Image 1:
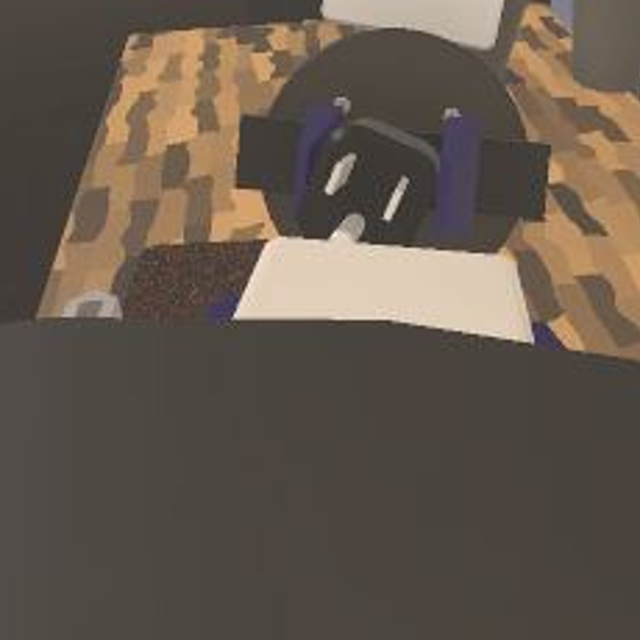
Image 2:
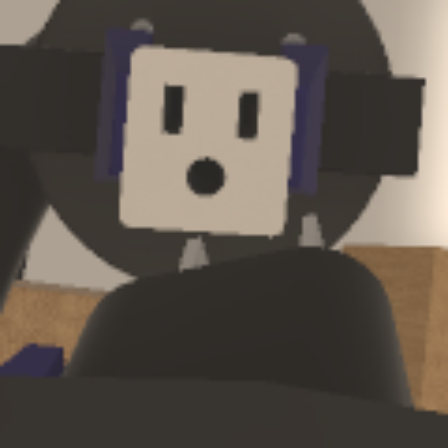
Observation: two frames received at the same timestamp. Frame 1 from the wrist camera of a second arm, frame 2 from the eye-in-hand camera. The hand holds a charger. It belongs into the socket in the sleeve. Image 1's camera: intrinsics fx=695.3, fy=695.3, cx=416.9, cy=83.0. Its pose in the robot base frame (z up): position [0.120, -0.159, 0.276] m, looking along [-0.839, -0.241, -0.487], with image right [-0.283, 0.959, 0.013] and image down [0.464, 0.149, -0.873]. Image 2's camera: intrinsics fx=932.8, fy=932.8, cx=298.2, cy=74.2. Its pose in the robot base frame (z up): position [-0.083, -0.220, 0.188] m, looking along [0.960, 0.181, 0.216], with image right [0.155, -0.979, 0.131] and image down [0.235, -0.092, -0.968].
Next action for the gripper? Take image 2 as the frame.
Tilt the charger's tail end 6° to the right and 14° toward the top of the picture, pivoting on its leading end. Twist it 18° clockwise, as seen from its tail end. Move the charger 7.4 mm to the left and 10.7 mm toward the top of the picture. Then push it straight in.
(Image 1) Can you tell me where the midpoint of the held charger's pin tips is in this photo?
(352, 216)
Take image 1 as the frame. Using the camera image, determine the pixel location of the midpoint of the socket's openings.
(381, 364)
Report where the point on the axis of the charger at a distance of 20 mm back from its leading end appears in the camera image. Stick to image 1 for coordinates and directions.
(366, 198)
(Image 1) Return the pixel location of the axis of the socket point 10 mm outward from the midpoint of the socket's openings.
(385, 313)
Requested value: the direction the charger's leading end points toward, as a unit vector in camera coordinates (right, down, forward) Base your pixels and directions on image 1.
[-0.06, 0.01, -1.00]
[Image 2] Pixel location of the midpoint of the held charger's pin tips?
(269, 292)
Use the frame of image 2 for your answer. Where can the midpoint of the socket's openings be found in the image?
(208, 142)
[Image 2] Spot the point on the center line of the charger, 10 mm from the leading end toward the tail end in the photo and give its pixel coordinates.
(264, 343)
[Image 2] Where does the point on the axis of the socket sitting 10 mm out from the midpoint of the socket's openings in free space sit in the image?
(207, 149)
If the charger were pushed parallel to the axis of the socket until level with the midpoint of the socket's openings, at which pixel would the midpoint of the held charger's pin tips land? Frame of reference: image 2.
(252, 205)
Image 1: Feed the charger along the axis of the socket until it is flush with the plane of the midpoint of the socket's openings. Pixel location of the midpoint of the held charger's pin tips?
(305, 430)
